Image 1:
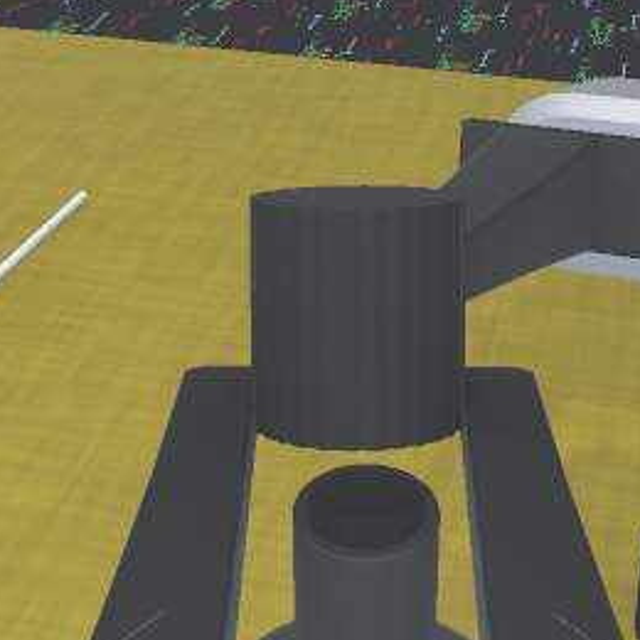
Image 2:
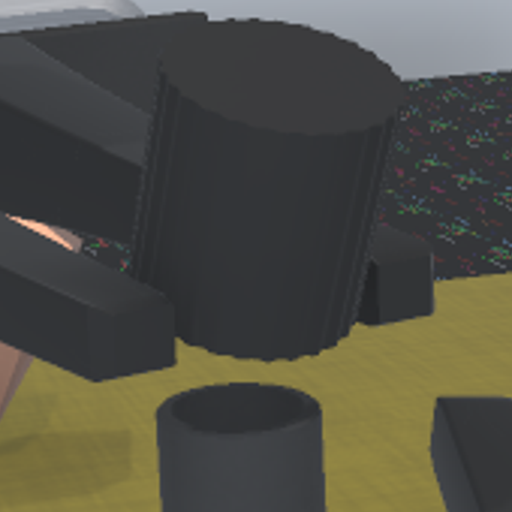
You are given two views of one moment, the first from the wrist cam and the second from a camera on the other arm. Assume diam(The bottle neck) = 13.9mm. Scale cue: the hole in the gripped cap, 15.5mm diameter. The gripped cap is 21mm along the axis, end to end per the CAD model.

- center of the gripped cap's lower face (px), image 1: (358, 422)
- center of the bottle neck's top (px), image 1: (366, 508)
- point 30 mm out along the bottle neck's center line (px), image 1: (368, 229)
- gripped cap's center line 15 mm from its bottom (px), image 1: (357, 258)
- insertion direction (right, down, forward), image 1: [-0.01, 0.91, 0.42]
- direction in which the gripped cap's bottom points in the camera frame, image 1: [0.00, 1.00, 0.05]
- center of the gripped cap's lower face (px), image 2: (241, 291)
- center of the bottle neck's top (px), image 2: (237, 407)
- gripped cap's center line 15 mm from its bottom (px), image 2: (270, 136)
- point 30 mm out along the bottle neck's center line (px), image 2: (219, 53)
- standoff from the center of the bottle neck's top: 9.8 mm
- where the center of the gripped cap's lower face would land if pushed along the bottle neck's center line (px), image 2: (247, 405)
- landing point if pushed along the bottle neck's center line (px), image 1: (357, 507)
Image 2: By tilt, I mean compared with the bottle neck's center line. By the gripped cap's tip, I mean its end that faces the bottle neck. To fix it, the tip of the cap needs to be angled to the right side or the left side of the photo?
It needs to be angled to the right side.
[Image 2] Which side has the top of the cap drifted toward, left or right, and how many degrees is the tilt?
Right, 11°
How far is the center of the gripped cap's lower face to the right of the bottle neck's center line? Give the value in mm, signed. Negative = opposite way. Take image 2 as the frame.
0.8
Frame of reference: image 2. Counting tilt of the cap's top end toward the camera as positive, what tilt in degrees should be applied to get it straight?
-19°
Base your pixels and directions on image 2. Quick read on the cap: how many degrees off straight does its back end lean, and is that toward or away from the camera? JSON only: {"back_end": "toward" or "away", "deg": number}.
{"back_end": "toward", "deg": 19}
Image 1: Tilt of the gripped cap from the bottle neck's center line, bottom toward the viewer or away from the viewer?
toward
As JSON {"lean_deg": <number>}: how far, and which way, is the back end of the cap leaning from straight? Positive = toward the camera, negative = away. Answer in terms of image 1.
{"lean_deg": -22}
